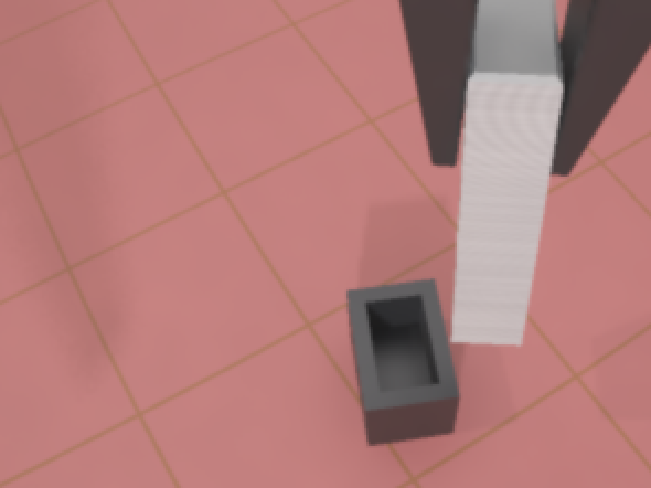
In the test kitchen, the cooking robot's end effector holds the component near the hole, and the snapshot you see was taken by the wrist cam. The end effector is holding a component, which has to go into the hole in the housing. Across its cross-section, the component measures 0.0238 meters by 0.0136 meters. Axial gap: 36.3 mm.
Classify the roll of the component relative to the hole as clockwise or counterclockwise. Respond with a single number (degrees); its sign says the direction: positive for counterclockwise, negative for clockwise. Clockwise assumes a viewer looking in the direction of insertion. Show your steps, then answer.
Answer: Across its lower end, its midline runs from (458, 296) to (515, 299)
Matched to the hole, that would run from (459, 301) to (515, 293)
So it's rolled about 14° clockwise
=> -14
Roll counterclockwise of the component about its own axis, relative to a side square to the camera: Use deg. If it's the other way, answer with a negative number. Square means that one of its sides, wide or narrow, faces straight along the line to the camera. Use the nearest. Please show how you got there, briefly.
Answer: Across its lower end, its midline runs from (458, 296) to (515, 299)
Square to the camera, that would run from (458, 294) to (515, 300)
So it's rolled about 4° counterclockwise
=> 4
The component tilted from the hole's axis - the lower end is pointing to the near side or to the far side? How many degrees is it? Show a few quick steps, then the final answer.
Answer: Lower end at (487, 297)
50 mm back along its center line: (506, 114)
If it were straight, that would be at (515, 146)
The difference has a component of 32.1 px to the far side
At about 4.79 px/mm, that's 32.1 / 4.79 = 6.7 mm
Its rear end leans asin(6.7 / 50) = 8° that way, so its lower end points to the near side
=> 8° to the near side
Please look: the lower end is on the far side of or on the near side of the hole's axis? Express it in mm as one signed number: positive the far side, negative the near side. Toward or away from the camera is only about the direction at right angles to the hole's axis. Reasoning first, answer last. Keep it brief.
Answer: Lower end at (487, 297), hole at (401, 342)
Gap along the axis ≈ 36.3 mm
Pushed straight in, it lands at (473, 370)
Its miss has a component of 20.6 px to the near side
Scale that way ≈ 3.76 px/mm
Offset = 20.6 / 3.76 = 5.5 mm
=> -5.5
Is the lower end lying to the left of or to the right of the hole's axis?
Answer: Right
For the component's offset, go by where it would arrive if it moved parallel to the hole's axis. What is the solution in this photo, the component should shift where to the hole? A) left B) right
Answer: A
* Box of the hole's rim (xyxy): [364, 294, 440, 392]
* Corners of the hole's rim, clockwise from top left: (364, 302), (421, 294), (440, 383), (379, 392)
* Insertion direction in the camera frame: [-0.02, 0.61, 0.79]
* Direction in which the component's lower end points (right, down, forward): [-0.01, 0.71, 0.70]
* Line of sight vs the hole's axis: 26°
